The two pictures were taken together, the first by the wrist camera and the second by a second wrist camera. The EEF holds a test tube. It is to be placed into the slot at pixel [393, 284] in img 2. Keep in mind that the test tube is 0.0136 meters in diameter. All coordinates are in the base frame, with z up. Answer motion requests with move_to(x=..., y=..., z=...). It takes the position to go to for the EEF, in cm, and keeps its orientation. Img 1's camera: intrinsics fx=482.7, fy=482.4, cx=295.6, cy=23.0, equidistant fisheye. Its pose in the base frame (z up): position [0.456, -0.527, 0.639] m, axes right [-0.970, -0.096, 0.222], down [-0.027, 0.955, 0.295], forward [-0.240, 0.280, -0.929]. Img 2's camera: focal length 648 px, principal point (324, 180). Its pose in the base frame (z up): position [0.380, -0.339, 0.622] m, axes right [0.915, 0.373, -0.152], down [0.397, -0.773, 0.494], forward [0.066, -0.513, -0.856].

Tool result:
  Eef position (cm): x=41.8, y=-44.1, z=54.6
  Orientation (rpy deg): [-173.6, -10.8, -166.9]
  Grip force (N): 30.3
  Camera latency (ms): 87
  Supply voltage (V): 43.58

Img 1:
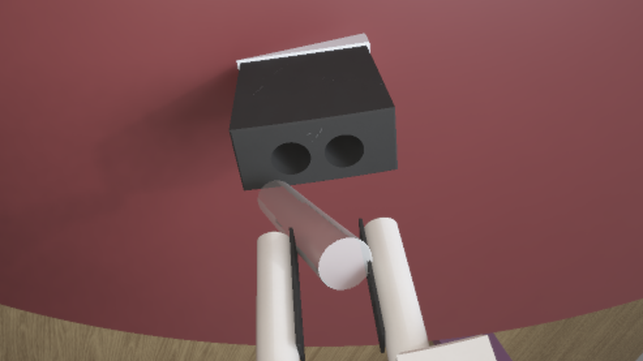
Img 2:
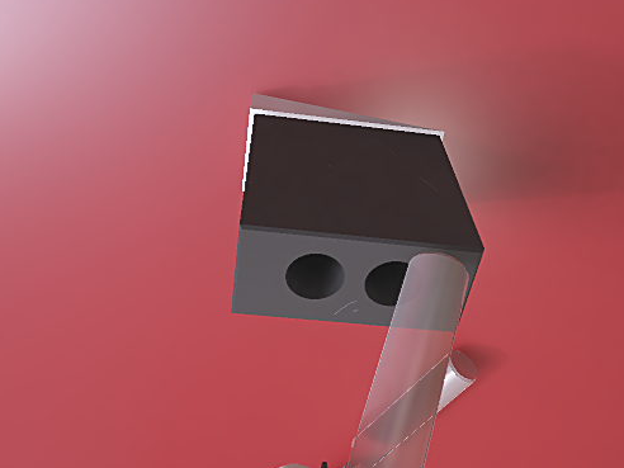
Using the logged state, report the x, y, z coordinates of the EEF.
x=41.8, y=-44.1, z=54.6
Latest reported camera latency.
87 ms
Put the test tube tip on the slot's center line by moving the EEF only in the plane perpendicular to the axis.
move_to(x=41.4, y=-45.4, z=54.7)
